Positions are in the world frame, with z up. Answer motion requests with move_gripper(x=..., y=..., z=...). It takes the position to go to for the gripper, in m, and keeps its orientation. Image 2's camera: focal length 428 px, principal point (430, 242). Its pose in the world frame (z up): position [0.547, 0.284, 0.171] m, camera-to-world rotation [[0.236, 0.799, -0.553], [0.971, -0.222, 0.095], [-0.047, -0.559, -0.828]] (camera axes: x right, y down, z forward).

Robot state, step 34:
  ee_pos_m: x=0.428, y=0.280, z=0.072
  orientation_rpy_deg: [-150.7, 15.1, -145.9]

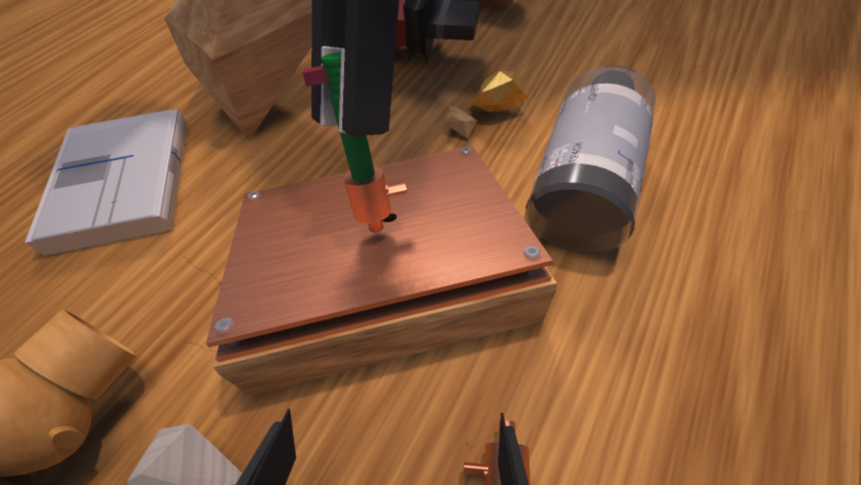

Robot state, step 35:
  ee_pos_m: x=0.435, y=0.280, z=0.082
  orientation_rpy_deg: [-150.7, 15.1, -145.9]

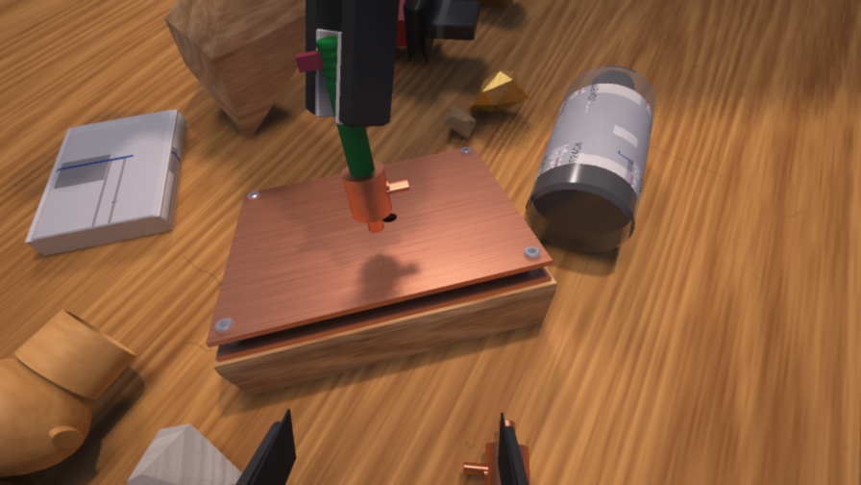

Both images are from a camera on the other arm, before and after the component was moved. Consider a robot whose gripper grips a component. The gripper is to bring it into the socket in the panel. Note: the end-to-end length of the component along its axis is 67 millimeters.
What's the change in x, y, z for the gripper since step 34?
x=0.007, y=0.000, z=0.010
